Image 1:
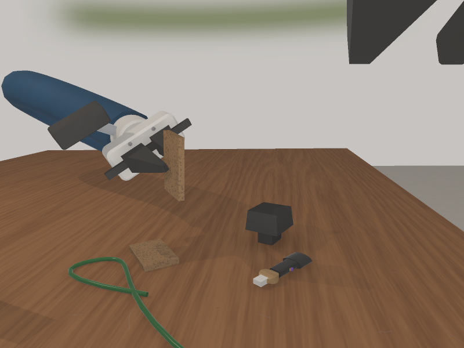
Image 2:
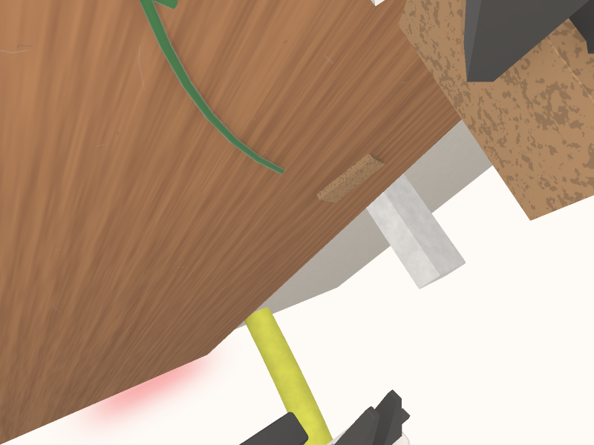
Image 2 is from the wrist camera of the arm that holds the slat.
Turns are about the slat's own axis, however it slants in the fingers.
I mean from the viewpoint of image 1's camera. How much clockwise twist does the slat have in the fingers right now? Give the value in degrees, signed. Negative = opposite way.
29

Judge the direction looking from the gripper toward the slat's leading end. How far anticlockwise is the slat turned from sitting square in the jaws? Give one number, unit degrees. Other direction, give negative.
29

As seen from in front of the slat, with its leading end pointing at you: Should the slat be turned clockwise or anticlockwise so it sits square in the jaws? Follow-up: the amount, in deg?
29° anticlockwise
